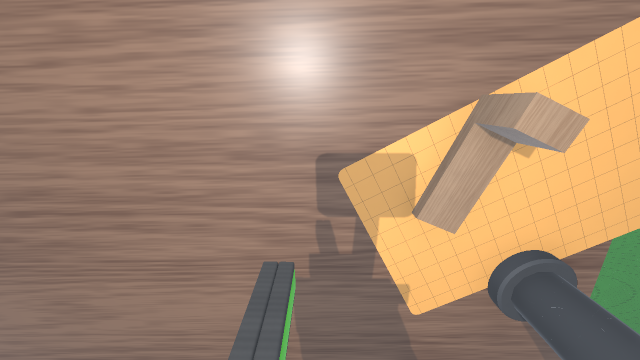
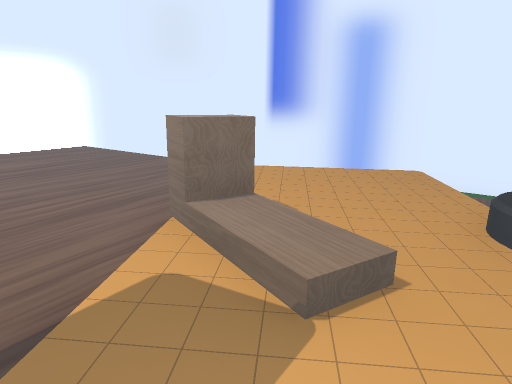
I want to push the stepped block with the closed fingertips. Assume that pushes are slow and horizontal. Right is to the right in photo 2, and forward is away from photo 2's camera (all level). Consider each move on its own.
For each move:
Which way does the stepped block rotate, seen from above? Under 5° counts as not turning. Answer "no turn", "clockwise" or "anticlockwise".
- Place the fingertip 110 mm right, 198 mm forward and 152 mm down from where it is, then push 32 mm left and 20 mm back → anticlockwise
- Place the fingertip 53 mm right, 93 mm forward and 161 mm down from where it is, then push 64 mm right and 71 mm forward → anticlockwise
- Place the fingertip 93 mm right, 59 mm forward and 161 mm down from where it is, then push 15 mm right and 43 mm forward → anticlockwise
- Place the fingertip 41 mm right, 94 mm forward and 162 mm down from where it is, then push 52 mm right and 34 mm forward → anticlockwise
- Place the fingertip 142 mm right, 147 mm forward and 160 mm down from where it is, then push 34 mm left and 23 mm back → clockwise
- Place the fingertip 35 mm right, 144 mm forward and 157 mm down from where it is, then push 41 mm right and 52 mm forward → clockwise
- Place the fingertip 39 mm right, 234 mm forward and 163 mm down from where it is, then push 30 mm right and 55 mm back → no turn
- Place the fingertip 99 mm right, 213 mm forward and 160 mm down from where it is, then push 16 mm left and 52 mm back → anticlockwise
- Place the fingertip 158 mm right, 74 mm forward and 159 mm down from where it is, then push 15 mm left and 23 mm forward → no turn
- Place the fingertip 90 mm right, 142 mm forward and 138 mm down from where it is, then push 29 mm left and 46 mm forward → no turn
